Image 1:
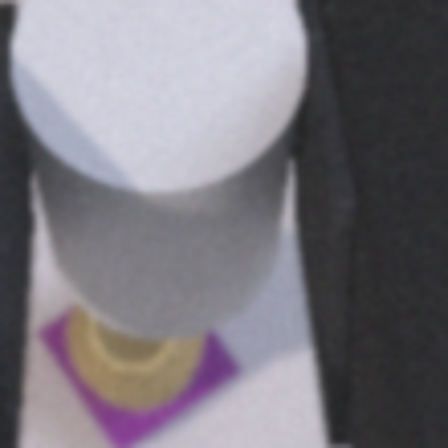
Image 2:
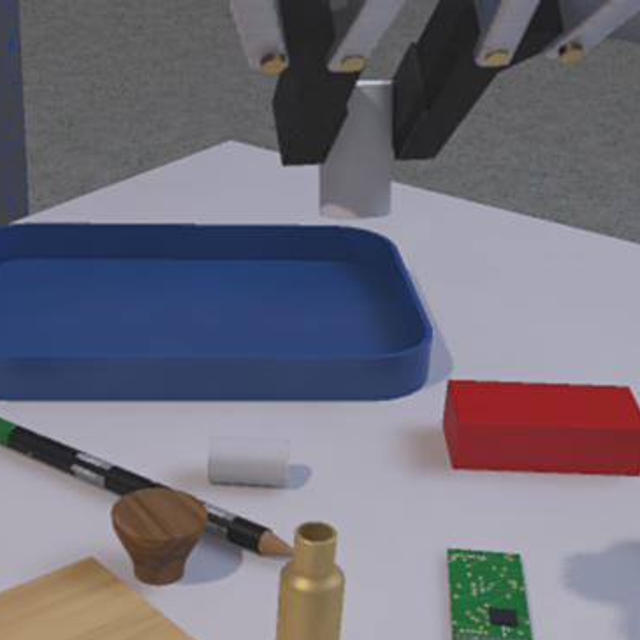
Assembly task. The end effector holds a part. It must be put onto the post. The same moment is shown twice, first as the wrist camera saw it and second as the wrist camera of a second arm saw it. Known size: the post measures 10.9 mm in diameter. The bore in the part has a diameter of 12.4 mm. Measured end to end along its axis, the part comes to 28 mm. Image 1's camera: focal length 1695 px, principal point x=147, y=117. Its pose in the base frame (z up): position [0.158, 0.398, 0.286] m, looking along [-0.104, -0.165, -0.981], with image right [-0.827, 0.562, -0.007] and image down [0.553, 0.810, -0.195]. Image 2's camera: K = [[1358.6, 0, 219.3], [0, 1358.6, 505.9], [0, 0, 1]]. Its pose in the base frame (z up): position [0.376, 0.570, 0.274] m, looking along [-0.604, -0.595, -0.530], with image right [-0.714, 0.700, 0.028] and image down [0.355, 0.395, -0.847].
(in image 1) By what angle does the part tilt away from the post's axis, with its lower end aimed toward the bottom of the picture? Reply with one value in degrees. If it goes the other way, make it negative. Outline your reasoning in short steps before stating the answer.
Lower end at x=164, y=229
20 mm back along its center line: x=160, y=112
If it were straight, that would be at x=166, y=184
The difference has a component of 73.5 px toward the top of the picture
At about 16.96 px/mm, that's 73.5 / 16.96 = 4.3 mm
Its tail end leans asin(4.3 / 20) = 12° that way, so its lower end points toward the bottom of the picture
So: 12
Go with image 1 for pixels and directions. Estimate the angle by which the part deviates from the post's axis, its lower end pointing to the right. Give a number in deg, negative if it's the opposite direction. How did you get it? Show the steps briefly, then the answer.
Lower end at x=164, y=229
20 mm back along its center line: x=160, y=112
If it were straight, that would be at x=166, y=184
The difference has a component of 5.1 px to the left
At about 17.23 px/mm, that's 5.1 / 17.23 = 0.3 mm
Its tail end leans asin(0.3 / 20) = 1° that way, so its lower end points to the right
So: 1
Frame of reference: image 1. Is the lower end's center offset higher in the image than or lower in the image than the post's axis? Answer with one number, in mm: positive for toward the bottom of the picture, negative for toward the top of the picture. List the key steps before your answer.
Lower end at x=164, y=229, post at x=133, y=326
Gap along the axis ≈ 83.9 mm
Pushed straight on, it lands at x=162, y=322
Its miss has a component of 4.6 px toward the top of the picture
Scale that way ≈ 8.53 px/mm
Offset = 4.6 / 8.53 = 0.5 mm
So: -0.5
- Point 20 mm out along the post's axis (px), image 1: x=131, y=312
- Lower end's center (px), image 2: x=354, y=214
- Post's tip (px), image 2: x=315, y=532
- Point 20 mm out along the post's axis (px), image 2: x=321, y=464
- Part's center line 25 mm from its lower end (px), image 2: x=355, y=96
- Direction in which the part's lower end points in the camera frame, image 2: [0.03, 0.94, 0.34]
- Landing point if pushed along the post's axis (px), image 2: x=328, y=530
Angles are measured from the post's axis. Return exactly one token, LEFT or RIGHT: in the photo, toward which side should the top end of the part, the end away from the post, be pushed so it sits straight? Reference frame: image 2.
RIGHT
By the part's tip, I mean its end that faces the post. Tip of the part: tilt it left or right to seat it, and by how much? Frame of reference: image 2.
Left by 4°
